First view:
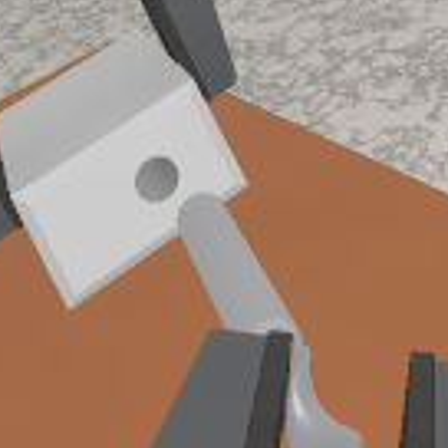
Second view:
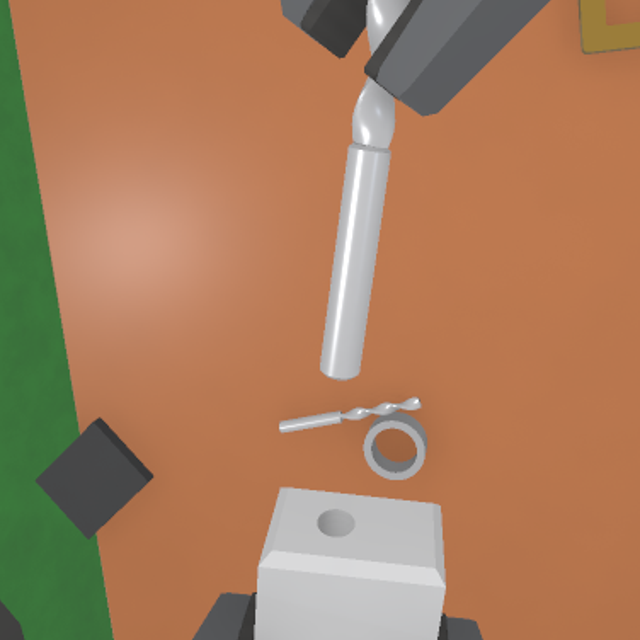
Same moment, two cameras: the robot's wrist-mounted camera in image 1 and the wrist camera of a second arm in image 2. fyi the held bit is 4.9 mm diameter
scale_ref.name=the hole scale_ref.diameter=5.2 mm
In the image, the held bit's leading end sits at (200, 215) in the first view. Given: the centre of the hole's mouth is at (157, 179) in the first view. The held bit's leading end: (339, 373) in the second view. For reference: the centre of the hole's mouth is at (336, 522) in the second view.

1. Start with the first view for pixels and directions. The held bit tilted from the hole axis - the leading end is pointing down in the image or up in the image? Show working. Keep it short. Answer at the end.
Leading end at (200, 215)
30 mm back along its center line: (279, 363)
If it were straight, that would be at (276, 323)
The difference has a component of 41.4 px down in the image
At about 13.93 px/mm, that's 41.4 / 13.93 = 3.0 mm
Its back end leans asin(3.0 / 30) = 6° that way, so its leading end points up in the image
Answer: Up
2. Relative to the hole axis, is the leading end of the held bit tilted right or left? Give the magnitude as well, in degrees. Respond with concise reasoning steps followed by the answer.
Leading end at (200, 215)
30 mm back along its center line: (279, 363)
If it were straight, that would be at (276, 323)
The difference has a component of 4.6 px right
At about 12.44 px/mm, that's 4.6 / 12.44 = 0.4 mm
Its back end leans asin(0.4 / 30) = 1° that way, so its leading end points left
Answer: Left, 1 degree
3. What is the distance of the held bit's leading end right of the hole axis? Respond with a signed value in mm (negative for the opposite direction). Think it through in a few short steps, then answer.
Leading end at (200, 215), hole at (157, 179)
Gap along the axis ≈ 24.2 mm
Pushed straight in, it lands at (159, 158)
Its miss has a component of 1.9 px right
Scale that way ≈ 8.45 px/mm
Offset = 1.9 / 8.45 = 0.2 mm
Answer: 0.2
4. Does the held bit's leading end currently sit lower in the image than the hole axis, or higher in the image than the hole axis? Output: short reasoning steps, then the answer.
Leading end at (200, 215), hole at (157, 179)
Gap along the axis ≈ 24.2 mm
Pushed straight in, it lands at (159, 158)
Its miss has a component of 20.9 px up in the image
Scale that way ≈ 9.0 px/mm
Offset = 20.9 / 9.0 = 2.3 mm
Answer: Higher
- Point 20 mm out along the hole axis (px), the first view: (189, 228)
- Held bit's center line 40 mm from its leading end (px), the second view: (384, 42)
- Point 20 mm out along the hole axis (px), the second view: (348, 395)
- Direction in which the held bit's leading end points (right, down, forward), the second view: [-0.14, 0.97, 0.20]
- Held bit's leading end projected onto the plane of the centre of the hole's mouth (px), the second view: (324, 532)
